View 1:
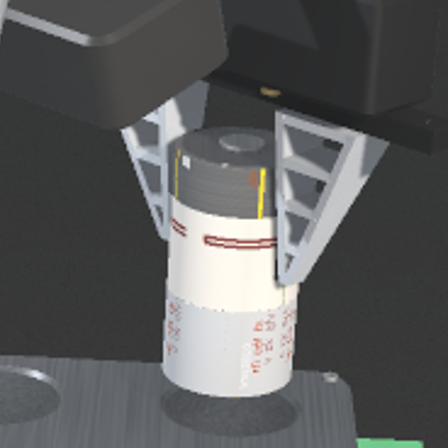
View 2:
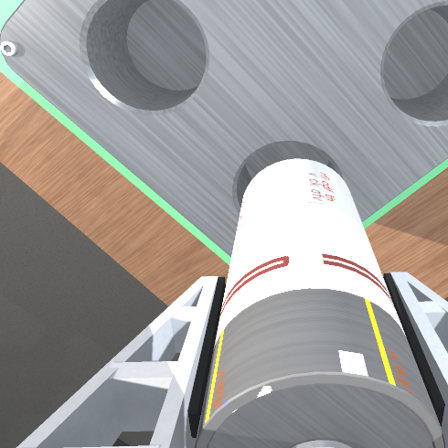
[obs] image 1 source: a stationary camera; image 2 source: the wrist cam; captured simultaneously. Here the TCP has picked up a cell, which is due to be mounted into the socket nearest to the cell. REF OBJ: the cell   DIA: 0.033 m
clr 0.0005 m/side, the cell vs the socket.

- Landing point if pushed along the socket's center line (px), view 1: (224, 402)
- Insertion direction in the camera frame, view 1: [-0.09, 0.93, 0.35]
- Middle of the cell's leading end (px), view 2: (297, 208)
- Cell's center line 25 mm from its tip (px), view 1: (233, 281)
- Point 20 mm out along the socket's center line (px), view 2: (290, 231)
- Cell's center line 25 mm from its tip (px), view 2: (302, 268)
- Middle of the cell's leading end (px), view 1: (226, 371)
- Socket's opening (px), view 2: (288, 193)
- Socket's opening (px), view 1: (230, 405)

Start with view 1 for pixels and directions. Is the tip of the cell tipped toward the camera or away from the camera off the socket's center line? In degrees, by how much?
0.0°
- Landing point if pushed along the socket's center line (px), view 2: (295, 193)
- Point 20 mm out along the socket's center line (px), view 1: (235, 334)

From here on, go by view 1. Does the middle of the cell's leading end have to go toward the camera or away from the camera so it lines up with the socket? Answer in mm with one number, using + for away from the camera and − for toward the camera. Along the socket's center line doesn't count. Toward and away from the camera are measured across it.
-1.7

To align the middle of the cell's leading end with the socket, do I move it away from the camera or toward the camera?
Toward

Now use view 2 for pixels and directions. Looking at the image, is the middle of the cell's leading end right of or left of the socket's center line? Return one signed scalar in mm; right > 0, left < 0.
2.3

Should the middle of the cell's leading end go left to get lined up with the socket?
Yes
